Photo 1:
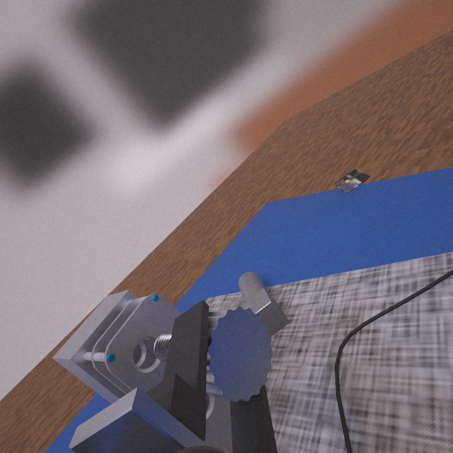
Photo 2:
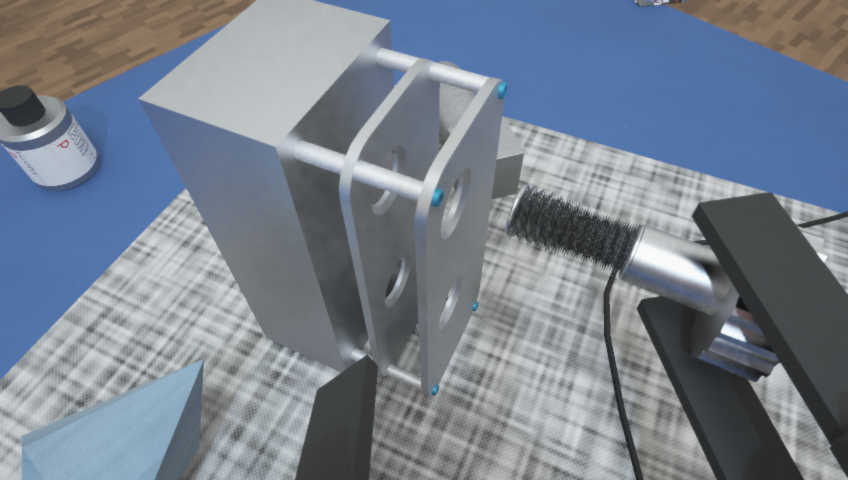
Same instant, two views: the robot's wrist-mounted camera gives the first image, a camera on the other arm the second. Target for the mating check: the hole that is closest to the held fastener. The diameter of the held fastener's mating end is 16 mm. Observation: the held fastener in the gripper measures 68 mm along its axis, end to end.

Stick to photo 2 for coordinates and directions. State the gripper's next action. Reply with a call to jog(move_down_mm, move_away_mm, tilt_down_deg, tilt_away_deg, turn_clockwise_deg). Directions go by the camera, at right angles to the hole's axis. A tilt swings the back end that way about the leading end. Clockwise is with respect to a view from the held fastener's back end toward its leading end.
jog(3.9, -3.2, -2, 1, 0)
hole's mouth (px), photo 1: (147, 354)
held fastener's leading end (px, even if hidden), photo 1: (164, 347)
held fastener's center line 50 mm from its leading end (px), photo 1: (217, 350)
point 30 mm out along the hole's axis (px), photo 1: (173, 355)
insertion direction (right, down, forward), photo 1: [-0.66, 0.27, 0.70]
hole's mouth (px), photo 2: (456, 203)
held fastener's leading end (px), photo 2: (515, 209)
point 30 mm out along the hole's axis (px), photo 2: (561, 240)
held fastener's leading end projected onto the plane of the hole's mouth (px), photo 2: (463, 191)
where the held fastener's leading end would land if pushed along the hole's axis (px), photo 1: (151, 347)
